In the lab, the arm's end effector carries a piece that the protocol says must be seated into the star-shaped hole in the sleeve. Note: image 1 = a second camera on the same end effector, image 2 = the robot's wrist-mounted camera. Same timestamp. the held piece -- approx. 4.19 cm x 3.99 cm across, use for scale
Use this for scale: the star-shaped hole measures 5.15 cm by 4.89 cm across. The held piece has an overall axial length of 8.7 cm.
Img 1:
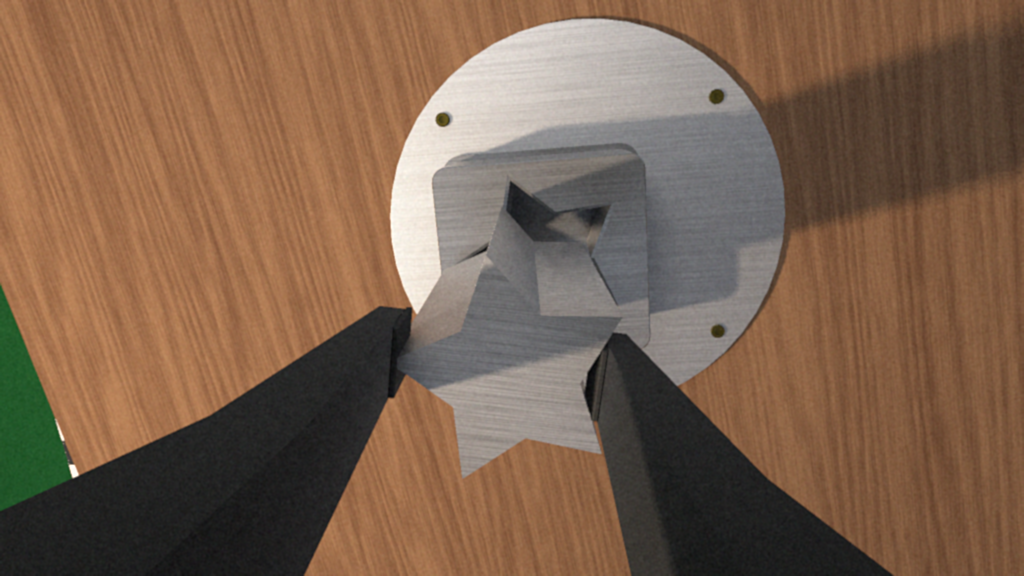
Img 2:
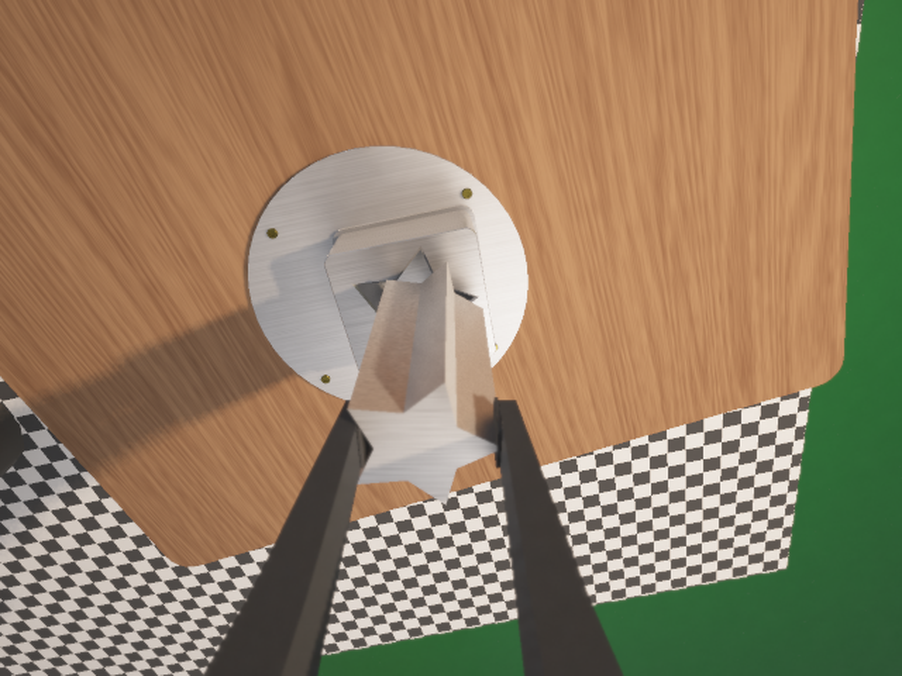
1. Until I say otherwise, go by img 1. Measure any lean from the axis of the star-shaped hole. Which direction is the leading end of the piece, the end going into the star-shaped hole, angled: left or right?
left
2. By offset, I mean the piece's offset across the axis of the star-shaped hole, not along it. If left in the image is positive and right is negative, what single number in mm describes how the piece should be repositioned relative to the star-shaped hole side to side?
-7.6 mm
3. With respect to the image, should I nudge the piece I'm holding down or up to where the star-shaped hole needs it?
up
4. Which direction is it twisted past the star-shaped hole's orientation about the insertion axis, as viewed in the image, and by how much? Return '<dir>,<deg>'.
clockwise,11
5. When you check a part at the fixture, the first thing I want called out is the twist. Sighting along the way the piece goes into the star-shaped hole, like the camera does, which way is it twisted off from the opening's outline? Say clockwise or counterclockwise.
clockwise
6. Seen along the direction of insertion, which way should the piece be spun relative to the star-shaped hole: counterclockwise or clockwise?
It should be spun counterclockwise.
